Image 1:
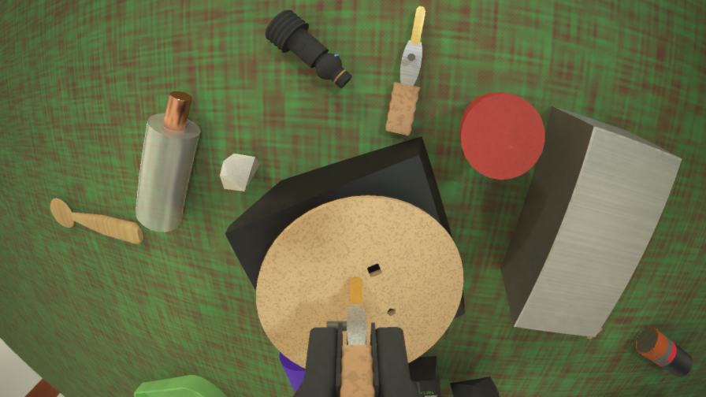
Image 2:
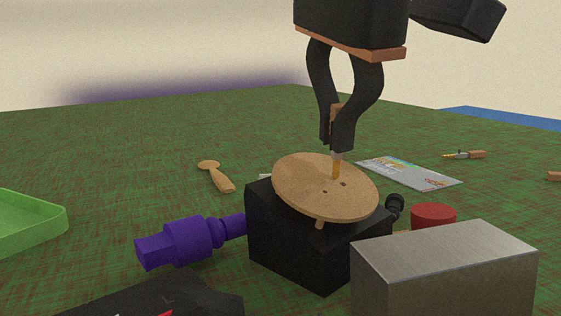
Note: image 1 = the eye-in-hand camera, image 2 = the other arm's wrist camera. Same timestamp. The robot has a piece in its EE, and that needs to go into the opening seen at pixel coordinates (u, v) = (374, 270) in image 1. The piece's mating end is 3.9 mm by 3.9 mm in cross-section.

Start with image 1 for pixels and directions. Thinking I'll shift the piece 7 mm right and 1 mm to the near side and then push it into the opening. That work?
Not yet. Swing the piece's tail end 11 deg right and 7 deg to the near side, pivoting on its tip. Turn it 20 deg counterclockwise, as seen from its tail end. Then make that move, and push it straight in.
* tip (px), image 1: (355, 279)
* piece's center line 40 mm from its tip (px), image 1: (356, 379)
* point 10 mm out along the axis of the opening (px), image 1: (380, 285)
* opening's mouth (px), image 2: (342, 184)
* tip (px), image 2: (335, 178)
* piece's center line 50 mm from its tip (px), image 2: (340, 110)
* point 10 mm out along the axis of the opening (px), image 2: (347, 172)
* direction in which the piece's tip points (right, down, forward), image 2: [0.00, 0.88, 0.48]
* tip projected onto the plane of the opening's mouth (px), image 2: (335, 178)
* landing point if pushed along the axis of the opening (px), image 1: (355, 279)
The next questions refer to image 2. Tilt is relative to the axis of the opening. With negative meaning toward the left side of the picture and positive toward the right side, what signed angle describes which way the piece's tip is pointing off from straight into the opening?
+13°
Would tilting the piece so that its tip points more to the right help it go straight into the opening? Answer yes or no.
no
